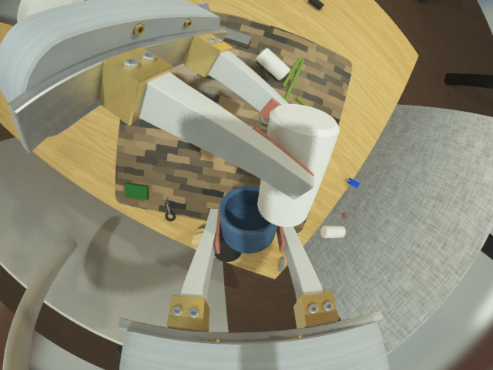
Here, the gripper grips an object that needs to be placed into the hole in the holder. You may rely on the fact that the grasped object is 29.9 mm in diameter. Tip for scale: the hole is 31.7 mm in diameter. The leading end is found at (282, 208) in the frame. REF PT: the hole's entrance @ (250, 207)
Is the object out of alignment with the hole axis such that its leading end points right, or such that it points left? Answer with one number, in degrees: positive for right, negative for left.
0
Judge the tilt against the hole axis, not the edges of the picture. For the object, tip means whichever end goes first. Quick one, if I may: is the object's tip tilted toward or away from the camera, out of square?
Toward
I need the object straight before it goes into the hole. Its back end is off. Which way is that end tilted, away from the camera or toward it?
Away from the camera.
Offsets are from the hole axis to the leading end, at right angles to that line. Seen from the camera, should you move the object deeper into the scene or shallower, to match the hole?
Deeper
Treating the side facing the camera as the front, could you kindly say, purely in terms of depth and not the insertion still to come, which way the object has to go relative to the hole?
Toward the back
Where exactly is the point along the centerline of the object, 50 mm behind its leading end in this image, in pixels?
(302, 129)
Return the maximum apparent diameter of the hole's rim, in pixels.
51 px
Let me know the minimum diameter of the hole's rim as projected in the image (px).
40 px
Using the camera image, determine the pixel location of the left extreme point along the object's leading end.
(261, 204)
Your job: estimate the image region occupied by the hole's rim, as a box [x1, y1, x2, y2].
[224, 188, 275, 229]
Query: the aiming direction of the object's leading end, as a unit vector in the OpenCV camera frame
[-0.07, 0.72, 0.69]
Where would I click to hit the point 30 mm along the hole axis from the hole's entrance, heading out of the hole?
(253, 170)
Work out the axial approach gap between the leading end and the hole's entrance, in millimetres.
6.7 mm
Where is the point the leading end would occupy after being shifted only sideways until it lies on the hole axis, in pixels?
(250, 200)
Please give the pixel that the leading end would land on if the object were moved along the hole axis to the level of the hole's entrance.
(280, 214)
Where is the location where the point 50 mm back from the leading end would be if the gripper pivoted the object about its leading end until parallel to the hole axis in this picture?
(302, 132)
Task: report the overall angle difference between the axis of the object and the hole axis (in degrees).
3 degrees
